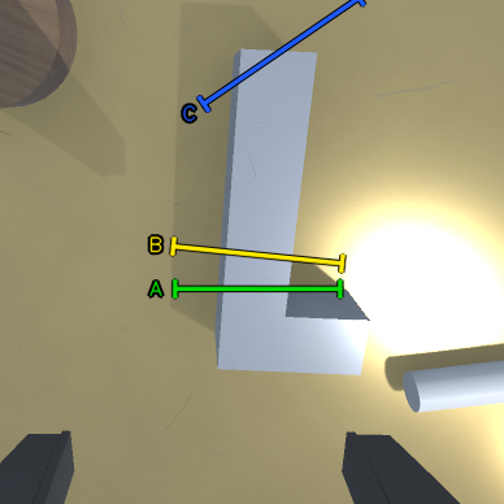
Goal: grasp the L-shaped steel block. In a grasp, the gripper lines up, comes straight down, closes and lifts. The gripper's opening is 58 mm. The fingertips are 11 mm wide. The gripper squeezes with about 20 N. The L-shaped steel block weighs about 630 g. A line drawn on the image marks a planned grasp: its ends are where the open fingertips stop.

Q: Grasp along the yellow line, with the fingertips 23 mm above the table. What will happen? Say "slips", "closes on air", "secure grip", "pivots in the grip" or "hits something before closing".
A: secure grip
